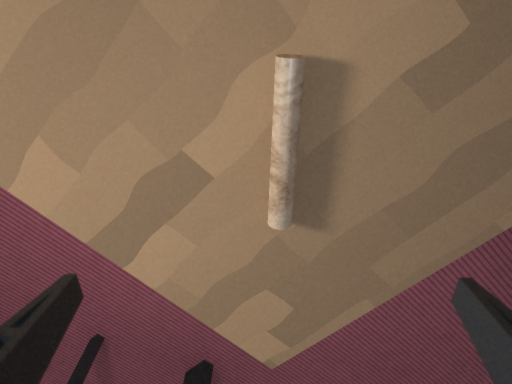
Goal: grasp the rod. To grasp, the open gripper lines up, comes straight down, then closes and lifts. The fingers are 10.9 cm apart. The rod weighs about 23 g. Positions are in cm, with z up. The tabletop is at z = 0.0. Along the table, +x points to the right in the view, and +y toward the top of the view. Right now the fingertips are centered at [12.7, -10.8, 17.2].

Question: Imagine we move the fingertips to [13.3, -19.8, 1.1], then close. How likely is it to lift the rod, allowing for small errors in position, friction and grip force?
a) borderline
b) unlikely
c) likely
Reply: b

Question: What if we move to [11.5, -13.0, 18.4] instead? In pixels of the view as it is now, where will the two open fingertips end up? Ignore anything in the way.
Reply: [37, 372] and [410, 378]

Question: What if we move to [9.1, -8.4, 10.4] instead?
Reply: [57, 131] and [308, 130]

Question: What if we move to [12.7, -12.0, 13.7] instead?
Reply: [127, 247] and [404, 249]

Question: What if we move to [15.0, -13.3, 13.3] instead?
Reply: [188, 266] and [448, 268]

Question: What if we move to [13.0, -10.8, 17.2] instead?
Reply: [88, 285] and [463, 289]

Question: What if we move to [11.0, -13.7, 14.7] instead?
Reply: [84, 294] and [360, 297]
